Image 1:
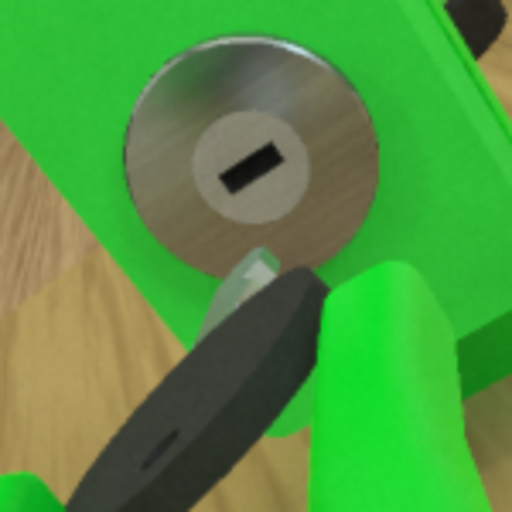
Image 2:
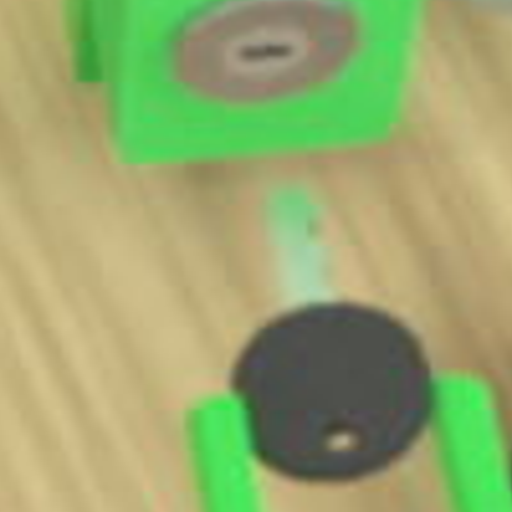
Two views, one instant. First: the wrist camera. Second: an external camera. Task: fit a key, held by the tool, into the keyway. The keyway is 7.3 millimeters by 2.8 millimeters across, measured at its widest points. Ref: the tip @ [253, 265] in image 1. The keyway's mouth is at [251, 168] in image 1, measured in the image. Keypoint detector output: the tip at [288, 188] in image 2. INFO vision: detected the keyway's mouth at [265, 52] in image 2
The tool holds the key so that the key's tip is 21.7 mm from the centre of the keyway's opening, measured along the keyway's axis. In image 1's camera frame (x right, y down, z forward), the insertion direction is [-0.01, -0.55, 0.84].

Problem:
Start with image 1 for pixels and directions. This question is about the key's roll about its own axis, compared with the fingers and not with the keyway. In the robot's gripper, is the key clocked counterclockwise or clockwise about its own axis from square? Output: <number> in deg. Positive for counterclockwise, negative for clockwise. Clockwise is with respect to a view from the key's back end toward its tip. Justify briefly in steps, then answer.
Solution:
Across its tip, its midline runs from [244, 257] to [261, 273]
Square in the fingers, that would run from [246, 255] to [259, 274]
So it's rolled about 14° counterclockwise
=> 14

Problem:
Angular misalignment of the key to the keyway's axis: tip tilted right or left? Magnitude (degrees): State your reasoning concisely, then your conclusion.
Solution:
Tip at [253, 265]
30 mm back along its center line: [206, 389]
If it were straight, that would be at [231, 415]
The difference has a component of 29.3 px left
At about 12.81 px/mm, that's 29.3 / 12.81 = 2.3 mm
Its back end leans asin(2.3 / 30) = 4° that way, so its tip points right
=> right, 4 degrees

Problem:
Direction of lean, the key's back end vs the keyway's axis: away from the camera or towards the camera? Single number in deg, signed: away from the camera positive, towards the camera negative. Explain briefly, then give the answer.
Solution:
Tip at [253, 265]
30 mm back along its center line: [206, 389]
If it were straight, that would be at [231, 415]
The difference has a component of 20.6 px towards the camera
At about 11.08 px/mm, that's 20.6 / 11.08 = 1.9 mm
Its back end leans asin(1.9 / 30) = 4° that way, so its tip points away from the camera
=> -4

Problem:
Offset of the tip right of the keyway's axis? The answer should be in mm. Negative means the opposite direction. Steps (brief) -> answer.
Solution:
Tip at [253, 265], keyway at [251, 168]
Gap along the axis ≈ 21.7 mm
Pushed straight in, it lands at [264, 187]
Its miss has a component of 15.8 px right
Scale that way ≈ 9.15 px/mm
Offset = 15.8 / 9.15 = 1.7 mm
=> 1.7

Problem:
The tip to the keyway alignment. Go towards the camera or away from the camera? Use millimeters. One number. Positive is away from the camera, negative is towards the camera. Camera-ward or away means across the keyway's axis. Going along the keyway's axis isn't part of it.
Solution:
-1.9

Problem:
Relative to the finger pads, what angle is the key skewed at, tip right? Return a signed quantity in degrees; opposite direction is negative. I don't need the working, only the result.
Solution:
1

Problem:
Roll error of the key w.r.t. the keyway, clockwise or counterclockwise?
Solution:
counterclockwise

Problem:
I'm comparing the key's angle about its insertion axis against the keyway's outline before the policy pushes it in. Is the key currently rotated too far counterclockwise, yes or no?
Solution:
Yes.
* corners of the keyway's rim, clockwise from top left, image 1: [216, 175], [271, 140], [286, 161], [231, 196]
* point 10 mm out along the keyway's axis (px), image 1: [245, 200]
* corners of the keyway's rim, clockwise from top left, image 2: [240, 49], [291, 44], [289, 55], [239, 60]
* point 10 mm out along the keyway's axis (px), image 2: [276, 110]
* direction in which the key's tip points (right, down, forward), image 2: [-0.11, -0.79, 0.60]
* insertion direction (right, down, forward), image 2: [-0.12, -0.84, 0.52]
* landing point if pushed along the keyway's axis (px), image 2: [263, 62]

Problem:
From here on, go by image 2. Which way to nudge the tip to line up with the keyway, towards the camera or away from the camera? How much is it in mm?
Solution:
towards, 2.5 mm

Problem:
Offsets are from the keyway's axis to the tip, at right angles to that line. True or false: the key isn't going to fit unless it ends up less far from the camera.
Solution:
True
